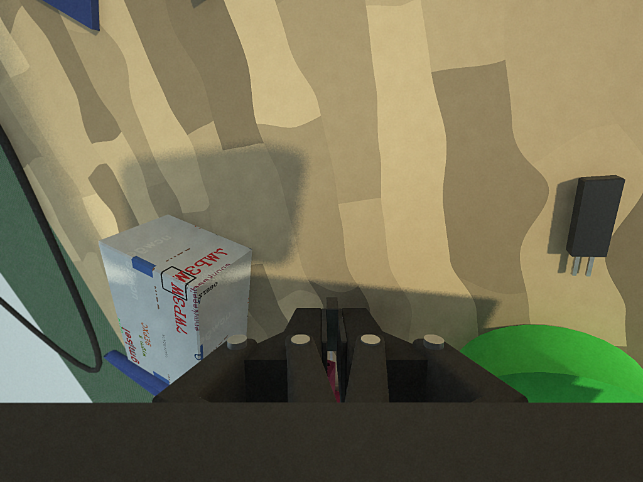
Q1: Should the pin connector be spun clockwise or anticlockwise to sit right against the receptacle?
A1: clockwise

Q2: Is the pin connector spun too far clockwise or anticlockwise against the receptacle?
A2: anticlockwise

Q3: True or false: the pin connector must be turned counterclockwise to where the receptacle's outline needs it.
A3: False

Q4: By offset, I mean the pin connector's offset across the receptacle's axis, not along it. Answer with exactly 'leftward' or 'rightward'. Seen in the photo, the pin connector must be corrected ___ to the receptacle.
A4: leftward

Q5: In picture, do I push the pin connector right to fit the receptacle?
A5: No
